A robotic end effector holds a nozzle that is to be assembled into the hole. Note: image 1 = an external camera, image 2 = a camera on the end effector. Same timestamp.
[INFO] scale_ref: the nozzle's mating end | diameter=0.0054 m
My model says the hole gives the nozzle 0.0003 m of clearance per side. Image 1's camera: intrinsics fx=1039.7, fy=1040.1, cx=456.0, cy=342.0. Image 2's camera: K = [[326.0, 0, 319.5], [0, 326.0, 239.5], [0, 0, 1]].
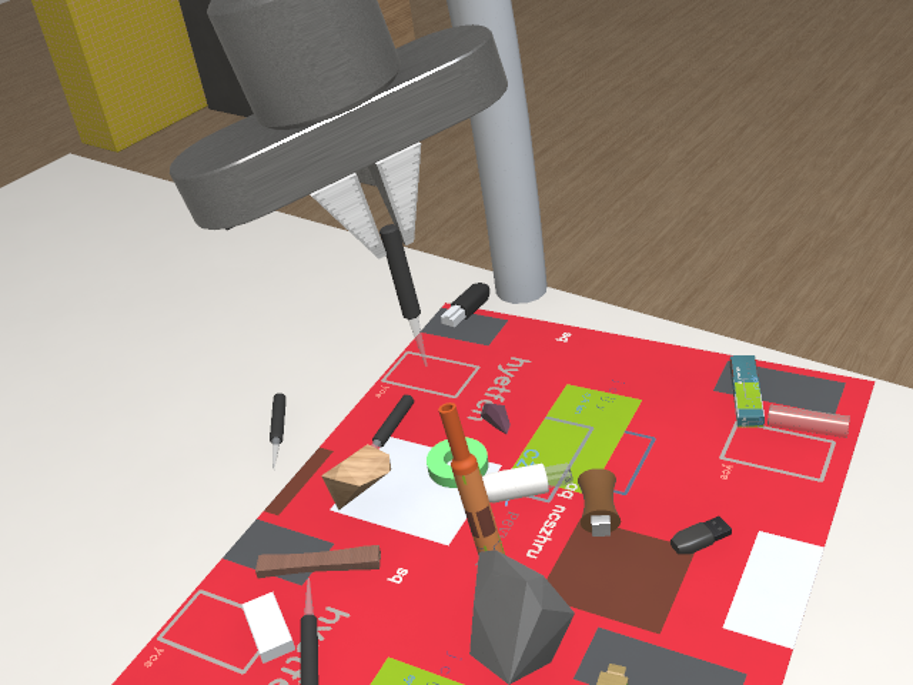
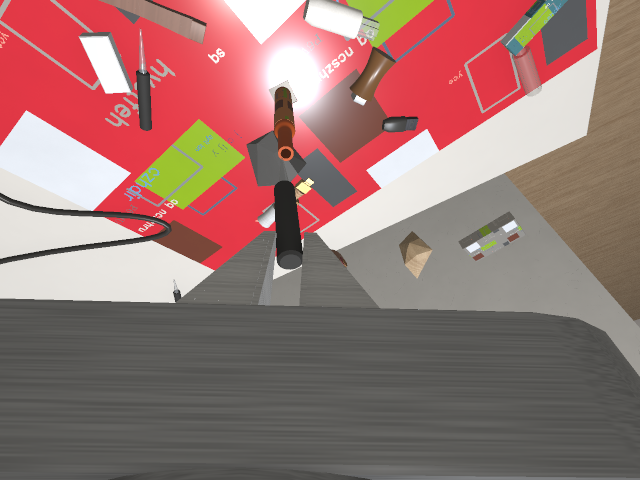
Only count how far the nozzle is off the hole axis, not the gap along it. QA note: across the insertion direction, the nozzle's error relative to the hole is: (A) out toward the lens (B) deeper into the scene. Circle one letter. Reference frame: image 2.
A
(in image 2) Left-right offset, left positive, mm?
2.3 mm
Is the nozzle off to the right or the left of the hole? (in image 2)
It's off to the left.
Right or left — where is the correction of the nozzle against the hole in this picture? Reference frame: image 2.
Right
